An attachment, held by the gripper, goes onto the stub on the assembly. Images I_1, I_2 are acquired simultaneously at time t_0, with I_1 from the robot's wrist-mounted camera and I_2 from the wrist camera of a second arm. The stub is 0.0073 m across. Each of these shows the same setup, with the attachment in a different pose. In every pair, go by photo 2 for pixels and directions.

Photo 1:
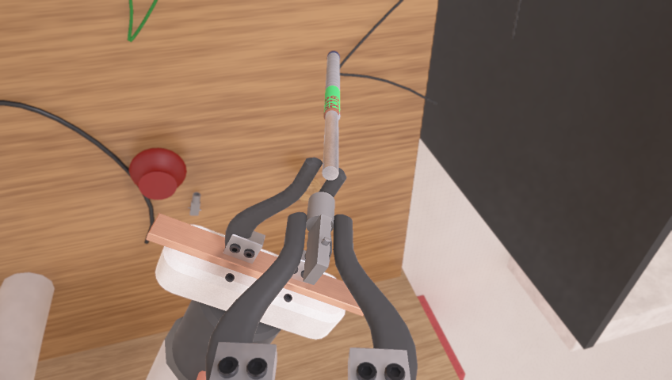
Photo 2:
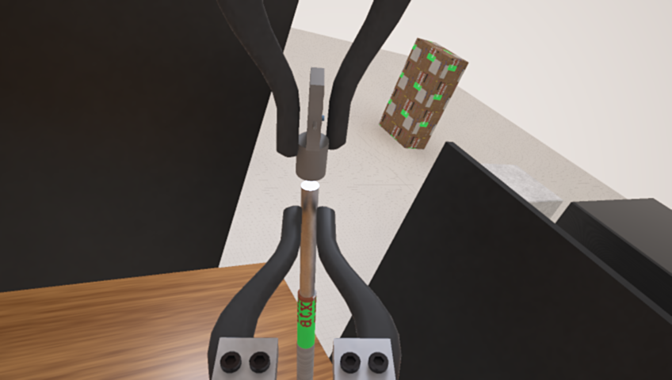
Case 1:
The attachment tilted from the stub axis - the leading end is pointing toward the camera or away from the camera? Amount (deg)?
Away, 7.8°
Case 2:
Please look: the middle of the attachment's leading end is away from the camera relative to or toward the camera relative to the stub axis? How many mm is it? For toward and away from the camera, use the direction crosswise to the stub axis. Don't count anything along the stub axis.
Toward, 8.2 mm
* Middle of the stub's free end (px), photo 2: [310, 185]
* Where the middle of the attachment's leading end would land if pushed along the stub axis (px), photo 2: [309, 196]
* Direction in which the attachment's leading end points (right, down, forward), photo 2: [-0.09, 0.75, 0.65]

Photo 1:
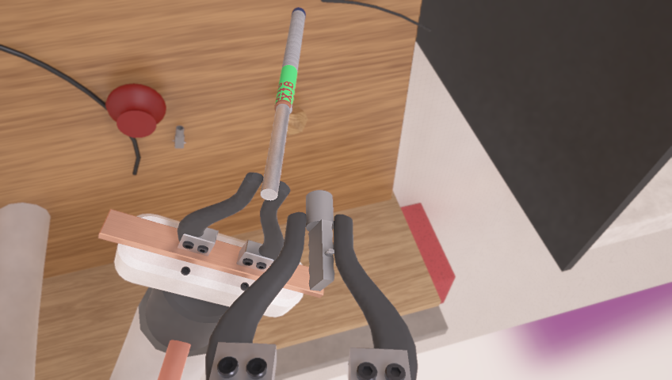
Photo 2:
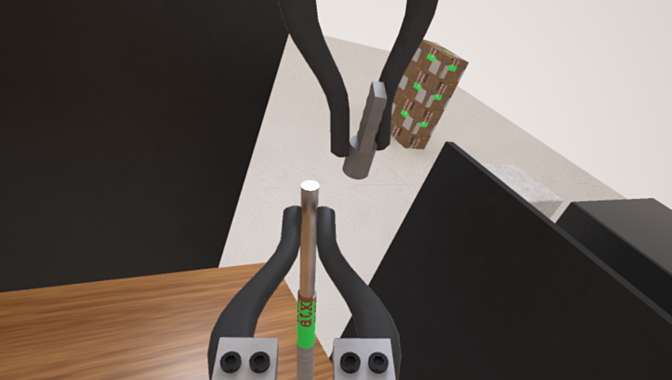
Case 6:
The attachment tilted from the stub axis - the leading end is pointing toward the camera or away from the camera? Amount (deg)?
Away, 7.7°
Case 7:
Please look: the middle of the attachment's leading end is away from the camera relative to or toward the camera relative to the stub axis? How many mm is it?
Away, 11.1 mm
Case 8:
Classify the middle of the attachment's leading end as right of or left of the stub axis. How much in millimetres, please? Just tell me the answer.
Right, 18.2 mm
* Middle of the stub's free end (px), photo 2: [310, 185]
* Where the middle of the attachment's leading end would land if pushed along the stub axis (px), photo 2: [355, 173]
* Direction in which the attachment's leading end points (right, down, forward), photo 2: [-0.20, 0.74, 0.64]
